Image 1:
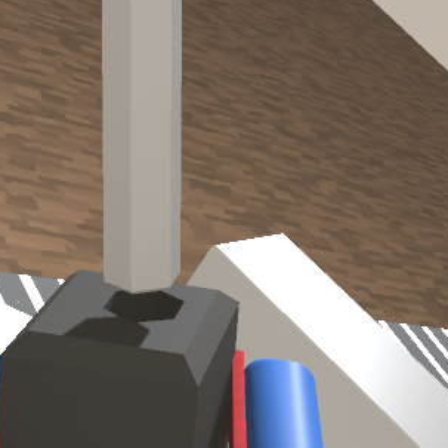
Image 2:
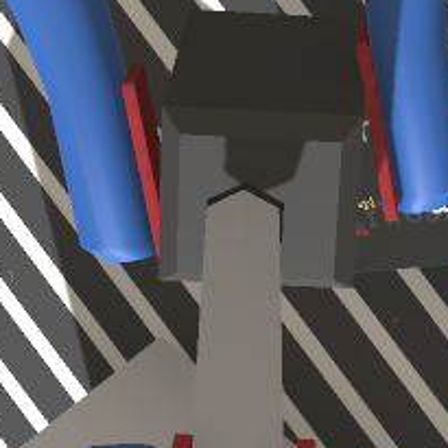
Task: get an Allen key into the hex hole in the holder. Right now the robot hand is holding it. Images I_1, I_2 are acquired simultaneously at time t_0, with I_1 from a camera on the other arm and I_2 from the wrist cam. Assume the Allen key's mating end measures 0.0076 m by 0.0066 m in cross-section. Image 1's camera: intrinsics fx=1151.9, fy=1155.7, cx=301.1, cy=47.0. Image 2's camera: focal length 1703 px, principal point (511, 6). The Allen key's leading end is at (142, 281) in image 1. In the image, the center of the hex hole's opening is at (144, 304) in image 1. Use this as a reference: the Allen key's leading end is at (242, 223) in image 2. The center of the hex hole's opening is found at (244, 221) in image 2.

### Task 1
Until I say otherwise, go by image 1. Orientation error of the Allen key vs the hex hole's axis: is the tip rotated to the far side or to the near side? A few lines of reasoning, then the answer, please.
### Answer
Tip at (142, 281)
20 mm back along its center line: (142, 79)
If it were straight, that would be at (154, 81)
The difference has a component of 1.8 px to the far side
At about 2.68 px/mm, that's 1.8 / 2.68 = 0.7 mm
Its rear end leans asin(0.7 / 20) = 2° that way, so its tip points to the near side
Answer: near side

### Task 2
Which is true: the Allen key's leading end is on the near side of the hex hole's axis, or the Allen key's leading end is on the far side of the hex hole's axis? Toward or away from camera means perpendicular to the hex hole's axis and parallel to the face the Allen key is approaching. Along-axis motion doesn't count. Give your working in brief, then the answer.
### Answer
Image 1: tip at (142, 281), hex hole at (144, 304)
Image 2: tip at (242, 223), hex hole at (244, 221)
Let g be the gap along the axis, d the offset away from image 1's camera, and s the offset to the right in image 1
s ≈ -0.3 mm
In image 1 it looks 2.3 mm out along the axis: 0.9 g + 0.43 d = 2.3
In image 2 it looks 0.3 mm out along the axis: 0.47 g + 0.83 d + 0.31 s = 0.3
Solving: g = 3.2 mm, d = -1.3 mm
Answer: near side

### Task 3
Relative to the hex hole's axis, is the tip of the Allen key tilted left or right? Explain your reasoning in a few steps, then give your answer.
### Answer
Tip at (142, 281)
20 mm back along its center line: (142, 79)
If it were straight, that would be at (154, 81)
The difference has a component of 12.4 px left
At about 10.74 px/mm, that's 12.4 / 10.74 = 1.2 mm
Its rear end leans asin(1.2 / 20) = 3° that way, so its tip points right
Answer: right
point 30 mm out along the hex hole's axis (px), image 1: (162, 7)
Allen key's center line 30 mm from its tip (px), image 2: (238, 414)
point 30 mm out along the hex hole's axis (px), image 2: (216, 400)
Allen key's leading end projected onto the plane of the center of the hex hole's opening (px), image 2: (244, 208)
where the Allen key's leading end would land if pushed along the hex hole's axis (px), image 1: (140, 310)

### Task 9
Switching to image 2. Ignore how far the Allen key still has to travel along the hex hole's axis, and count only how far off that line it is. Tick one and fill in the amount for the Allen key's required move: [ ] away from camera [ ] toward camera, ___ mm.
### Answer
Away from camera, 1.3 mm
